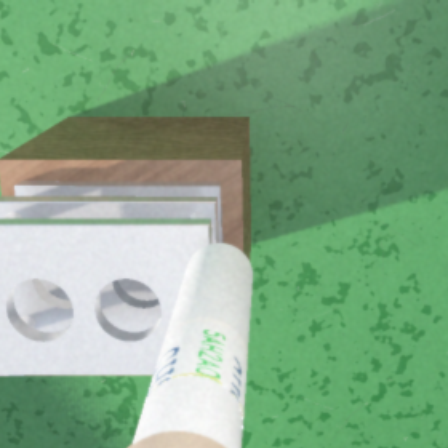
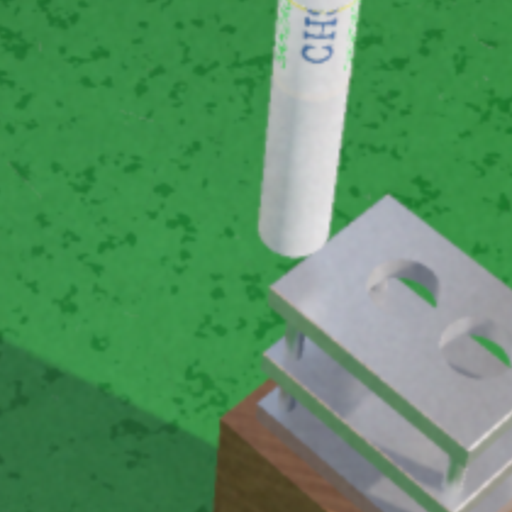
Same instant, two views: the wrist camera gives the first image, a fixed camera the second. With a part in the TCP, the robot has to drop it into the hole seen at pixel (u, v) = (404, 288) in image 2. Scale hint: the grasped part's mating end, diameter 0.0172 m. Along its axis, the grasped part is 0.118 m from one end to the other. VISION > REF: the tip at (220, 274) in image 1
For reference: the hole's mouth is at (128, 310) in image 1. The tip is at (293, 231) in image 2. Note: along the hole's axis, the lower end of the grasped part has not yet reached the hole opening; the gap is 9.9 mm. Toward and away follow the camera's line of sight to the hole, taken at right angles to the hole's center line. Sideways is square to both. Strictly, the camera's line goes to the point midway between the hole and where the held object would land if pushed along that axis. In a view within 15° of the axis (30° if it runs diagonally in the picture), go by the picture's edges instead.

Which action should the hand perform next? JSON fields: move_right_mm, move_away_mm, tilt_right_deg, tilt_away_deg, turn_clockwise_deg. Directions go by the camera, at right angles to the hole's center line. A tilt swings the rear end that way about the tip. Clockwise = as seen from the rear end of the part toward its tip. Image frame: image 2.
{"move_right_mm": 29.2, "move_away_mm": -4.9, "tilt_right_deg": 0, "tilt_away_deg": 0, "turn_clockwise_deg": 0}
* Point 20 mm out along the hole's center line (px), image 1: (116, 335)
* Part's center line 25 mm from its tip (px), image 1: (214, 304)
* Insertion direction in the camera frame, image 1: [-0.03, -0.41, 0.91]
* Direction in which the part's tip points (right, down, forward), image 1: [-0.03, -0.41, 0.91]
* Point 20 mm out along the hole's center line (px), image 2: (413, 239)
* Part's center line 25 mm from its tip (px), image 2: (300, 167)
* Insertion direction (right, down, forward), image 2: [-0.01, 0.63, 0.78]
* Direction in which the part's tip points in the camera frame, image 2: [-0.01, 0.63, 0.78]
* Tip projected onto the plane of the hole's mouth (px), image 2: (290, 255)
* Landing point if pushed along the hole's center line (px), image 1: (222, 263)
